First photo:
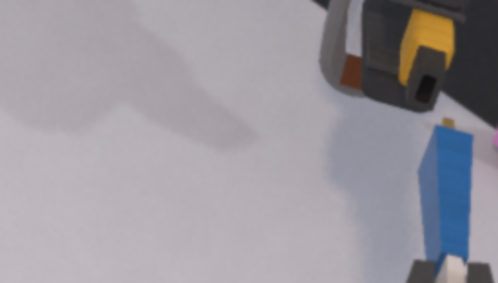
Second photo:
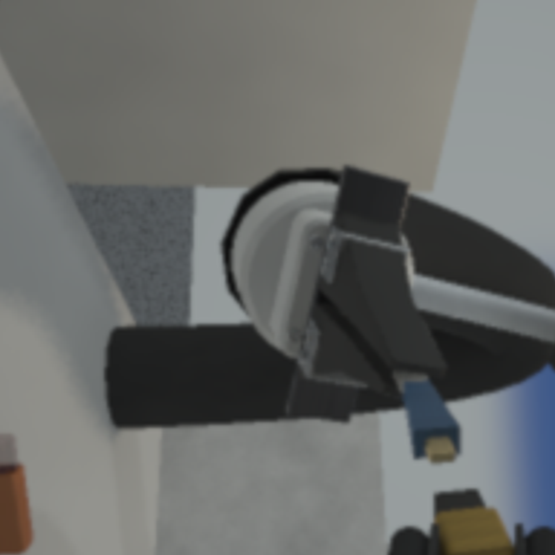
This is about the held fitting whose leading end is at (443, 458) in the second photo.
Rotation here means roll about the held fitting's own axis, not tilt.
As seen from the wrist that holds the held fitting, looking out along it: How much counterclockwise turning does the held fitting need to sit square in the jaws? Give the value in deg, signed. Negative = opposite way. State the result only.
17
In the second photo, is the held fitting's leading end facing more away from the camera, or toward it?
Toward
